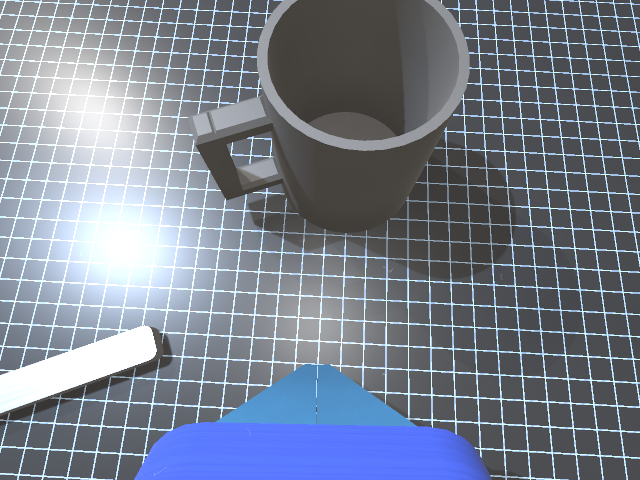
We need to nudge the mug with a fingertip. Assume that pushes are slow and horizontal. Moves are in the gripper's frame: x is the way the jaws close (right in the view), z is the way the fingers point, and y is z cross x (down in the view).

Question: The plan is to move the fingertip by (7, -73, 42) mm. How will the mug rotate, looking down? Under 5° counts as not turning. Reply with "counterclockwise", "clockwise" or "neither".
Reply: neither

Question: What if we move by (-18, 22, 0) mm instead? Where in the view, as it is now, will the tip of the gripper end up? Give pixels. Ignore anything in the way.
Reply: (274, 414)

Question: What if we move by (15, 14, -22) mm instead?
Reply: (356, 435)
